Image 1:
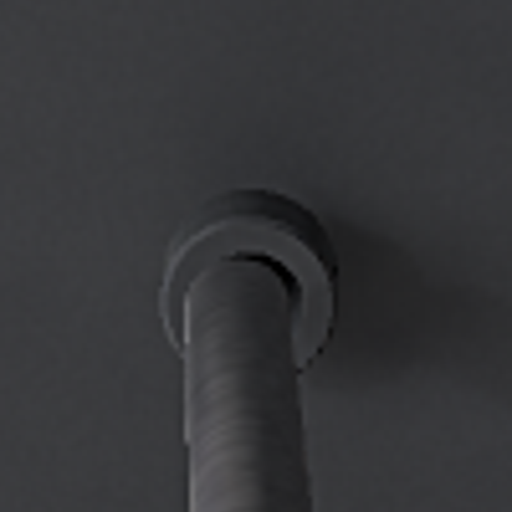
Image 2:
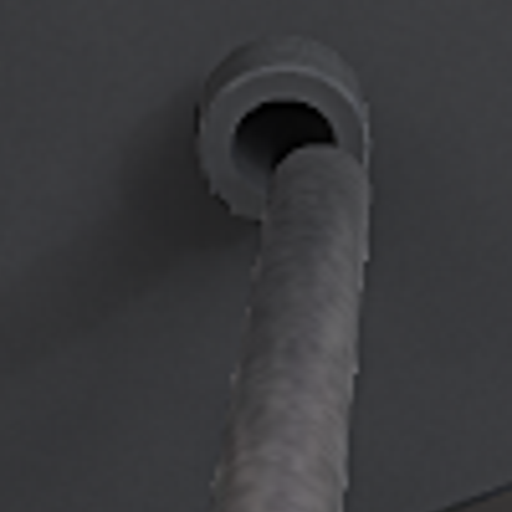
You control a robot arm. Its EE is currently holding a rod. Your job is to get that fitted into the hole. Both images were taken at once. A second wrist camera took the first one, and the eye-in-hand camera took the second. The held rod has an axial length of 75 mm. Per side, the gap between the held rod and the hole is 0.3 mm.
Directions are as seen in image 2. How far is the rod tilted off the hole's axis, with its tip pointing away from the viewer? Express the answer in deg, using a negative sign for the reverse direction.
+1

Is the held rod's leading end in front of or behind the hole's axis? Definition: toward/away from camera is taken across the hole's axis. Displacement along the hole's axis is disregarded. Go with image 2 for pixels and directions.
Behind

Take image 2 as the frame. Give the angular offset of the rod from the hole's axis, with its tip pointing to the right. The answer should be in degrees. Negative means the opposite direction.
+5

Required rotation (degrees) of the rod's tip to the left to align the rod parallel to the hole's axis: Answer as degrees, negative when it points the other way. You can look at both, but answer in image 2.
+5

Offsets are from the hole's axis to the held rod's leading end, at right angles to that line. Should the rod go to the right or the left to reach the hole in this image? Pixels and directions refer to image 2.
The left

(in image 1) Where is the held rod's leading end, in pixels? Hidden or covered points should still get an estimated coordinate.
(236, 302)

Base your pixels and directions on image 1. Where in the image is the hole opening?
(249, 306)

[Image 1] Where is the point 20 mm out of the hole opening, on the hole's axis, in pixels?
(247, 423)

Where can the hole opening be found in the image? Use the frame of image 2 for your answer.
(284, 149)

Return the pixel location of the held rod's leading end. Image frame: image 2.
(320, 188)

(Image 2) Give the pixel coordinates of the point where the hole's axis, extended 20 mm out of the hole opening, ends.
(291, 273)

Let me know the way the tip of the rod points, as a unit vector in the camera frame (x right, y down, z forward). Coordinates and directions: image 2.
[0.09, -0.53, 0.84]

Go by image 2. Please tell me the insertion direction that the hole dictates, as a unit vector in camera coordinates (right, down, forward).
[0.00, -0.54, 0.84]

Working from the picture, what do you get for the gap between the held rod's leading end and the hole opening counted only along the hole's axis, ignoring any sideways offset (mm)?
6

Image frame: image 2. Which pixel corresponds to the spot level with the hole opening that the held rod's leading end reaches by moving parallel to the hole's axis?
(318, 156)

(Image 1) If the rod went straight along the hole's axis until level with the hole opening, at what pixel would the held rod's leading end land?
(237, 273)
